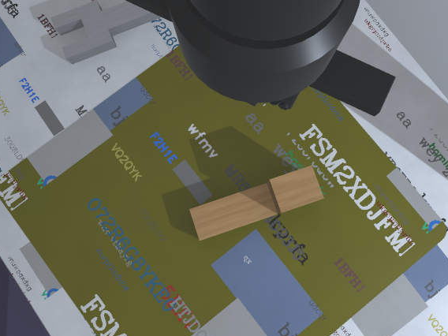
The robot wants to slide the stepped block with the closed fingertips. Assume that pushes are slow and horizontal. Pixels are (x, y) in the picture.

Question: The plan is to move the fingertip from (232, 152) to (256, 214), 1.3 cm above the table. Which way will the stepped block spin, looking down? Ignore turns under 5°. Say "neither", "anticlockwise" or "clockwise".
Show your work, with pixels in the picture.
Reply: In the picture, it goes mostly down.
The center of mass is at (267, 200).
The push's line passes left of the center of mass.
Pushing down, left of the center of mass, turns it counterclockwise.
Answer: anticlockwise
